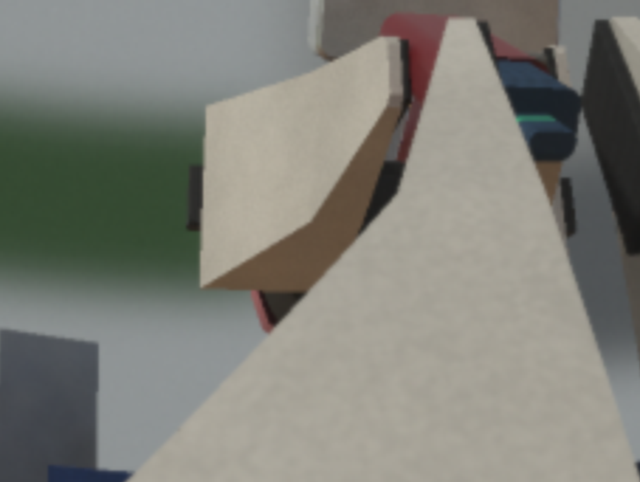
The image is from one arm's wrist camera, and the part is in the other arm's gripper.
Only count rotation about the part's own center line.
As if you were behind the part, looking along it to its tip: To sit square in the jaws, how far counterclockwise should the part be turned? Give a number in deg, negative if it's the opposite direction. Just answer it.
0.0
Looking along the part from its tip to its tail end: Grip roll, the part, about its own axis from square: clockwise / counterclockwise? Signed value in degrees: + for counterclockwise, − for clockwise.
0.0
